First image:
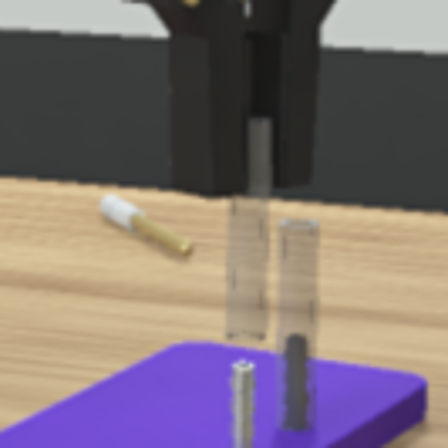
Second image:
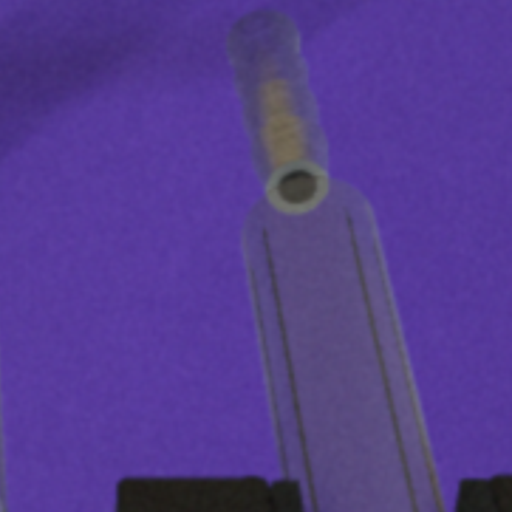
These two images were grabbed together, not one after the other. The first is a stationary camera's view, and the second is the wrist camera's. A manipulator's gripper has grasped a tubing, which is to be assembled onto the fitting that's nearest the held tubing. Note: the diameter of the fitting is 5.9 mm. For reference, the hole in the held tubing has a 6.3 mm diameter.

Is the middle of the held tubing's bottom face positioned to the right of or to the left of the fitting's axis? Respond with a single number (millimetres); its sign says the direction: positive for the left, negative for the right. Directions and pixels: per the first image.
-0.4
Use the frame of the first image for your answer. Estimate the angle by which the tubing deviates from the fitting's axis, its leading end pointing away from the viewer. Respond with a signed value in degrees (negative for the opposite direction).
-1
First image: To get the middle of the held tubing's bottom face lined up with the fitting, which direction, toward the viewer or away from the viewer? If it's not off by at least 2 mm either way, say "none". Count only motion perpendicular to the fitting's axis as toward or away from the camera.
none
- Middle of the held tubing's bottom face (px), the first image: [245, 337]
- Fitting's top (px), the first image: [243, 365]
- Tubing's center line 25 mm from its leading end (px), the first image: [248, 231]
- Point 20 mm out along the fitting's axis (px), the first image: [244, 281]
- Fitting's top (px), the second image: [297, 187]
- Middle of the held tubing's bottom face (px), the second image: [307, 230]
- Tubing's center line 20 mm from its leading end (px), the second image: [341, 394]
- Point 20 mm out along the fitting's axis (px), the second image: [334, 339]
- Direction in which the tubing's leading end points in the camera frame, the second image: [0.03, -0.66, 0.75]
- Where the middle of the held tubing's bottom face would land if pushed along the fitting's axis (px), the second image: [295, 182]
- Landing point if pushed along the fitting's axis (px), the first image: [245, 365]
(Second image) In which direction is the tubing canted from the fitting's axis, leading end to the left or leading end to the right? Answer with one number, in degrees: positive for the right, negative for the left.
1
